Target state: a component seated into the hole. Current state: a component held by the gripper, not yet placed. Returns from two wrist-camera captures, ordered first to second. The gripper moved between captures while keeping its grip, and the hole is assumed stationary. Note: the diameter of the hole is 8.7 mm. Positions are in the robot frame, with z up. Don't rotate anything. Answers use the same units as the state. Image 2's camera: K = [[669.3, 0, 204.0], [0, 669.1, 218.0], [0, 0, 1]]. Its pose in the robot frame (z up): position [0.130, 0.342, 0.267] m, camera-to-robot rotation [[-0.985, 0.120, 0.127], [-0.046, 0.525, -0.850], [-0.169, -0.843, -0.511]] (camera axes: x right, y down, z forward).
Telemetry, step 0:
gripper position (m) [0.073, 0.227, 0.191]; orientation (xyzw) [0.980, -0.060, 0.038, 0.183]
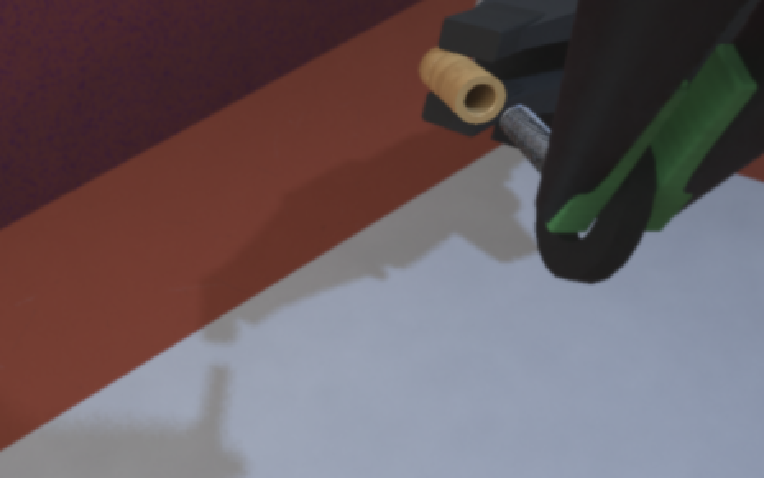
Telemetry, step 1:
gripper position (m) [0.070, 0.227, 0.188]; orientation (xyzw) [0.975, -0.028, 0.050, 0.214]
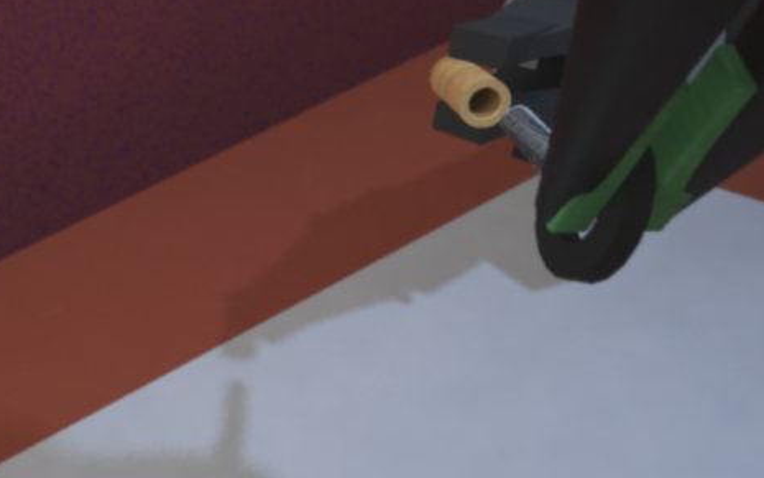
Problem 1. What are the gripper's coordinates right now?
[0.070, 0.227, 0.188]
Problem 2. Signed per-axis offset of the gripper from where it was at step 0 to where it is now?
[-0.003, 0.000, -0.003]
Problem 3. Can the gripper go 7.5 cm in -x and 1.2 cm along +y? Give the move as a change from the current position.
[-0.075, 0.012, 0.000]
